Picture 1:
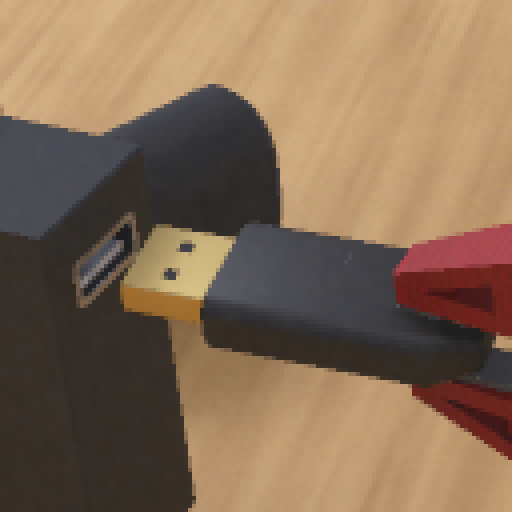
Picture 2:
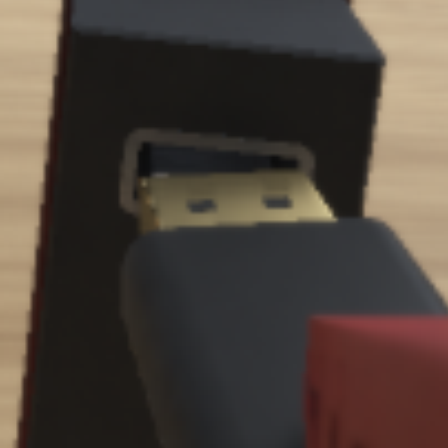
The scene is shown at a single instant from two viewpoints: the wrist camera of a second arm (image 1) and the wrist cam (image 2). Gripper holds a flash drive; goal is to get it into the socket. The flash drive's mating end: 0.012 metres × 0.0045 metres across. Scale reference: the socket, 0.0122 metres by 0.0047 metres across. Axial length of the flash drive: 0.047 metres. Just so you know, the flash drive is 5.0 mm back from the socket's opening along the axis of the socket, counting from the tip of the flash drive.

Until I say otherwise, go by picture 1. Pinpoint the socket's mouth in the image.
[106, 259]
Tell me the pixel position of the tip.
[139, 266]
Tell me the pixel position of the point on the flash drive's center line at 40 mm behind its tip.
[438, 321]
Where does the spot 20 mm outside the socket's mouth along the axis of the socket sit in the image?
[241, 291]
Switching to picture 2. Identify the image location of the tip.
[221, 201]
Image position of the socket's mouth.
[216, 179]
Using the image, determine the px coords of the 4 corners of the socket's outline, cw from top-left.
[139, 141], [300, 158], [292, 217], [132, 200]
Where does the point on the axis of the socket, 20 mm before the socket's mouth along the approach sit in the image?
[238, 283]
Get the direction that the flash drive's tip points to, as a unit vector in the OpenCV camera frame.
[-0.14, -0.27, 0.95]
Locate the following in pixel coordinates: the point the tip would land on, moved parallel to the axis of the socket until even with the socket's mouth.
[217, 178]
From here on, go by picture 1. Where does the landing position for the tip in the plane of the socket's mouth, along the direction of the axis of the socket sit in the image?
[106, 258]
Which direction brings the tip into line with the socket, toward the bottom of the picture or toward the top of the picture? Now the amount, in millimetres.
0 mm
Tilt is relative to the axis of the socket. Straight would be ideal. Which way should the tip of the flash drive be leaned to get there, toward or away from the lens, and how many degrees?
Away from the lens, 9°
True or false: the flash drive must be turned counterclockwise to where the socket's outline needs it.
False
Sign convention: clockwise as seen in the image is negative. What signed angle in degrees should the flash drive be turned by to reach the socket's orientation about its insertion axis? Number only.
-6
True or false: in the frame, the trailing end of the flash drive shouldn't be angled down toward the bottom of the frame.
False
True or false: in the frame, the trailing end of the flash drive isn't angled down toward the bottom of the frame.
True
